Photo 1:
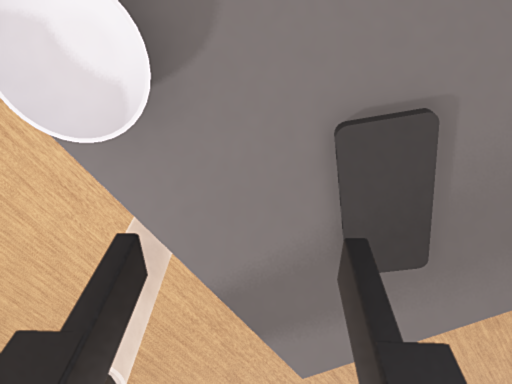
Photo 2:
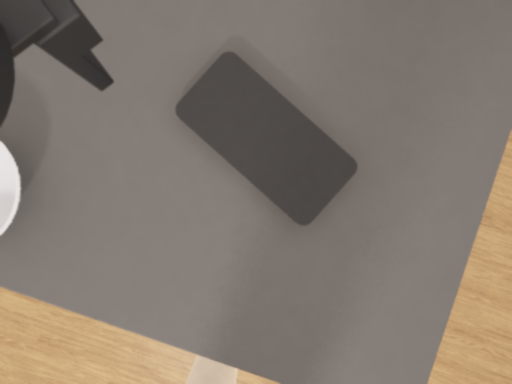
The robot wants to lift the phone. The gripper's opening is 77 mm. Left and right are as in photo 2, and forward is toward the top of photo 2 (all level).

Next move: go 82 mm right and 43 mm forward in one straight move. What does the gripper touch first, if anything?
Nothing
